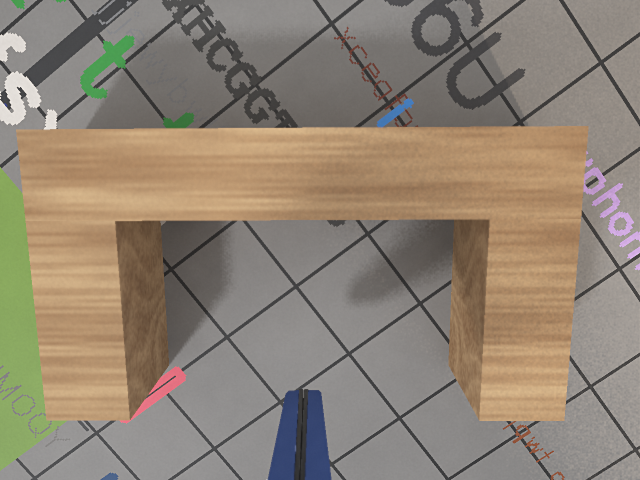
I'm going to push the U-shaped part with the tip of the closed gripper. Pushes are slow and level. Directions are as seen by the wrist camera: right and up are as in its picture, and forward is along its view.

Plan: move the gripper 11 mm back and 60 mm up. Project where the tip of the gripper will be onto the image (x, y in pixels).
(303, 128)

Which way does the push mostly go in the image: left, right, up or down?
up

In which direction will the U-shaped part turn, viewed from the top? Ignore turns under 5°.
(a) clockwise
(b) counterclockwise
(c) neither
c

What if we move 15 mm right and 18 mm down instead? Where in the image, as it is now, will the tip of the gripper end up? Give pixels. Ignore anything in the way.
(370, 473)

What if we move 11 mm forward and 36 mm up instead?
(305, 240)
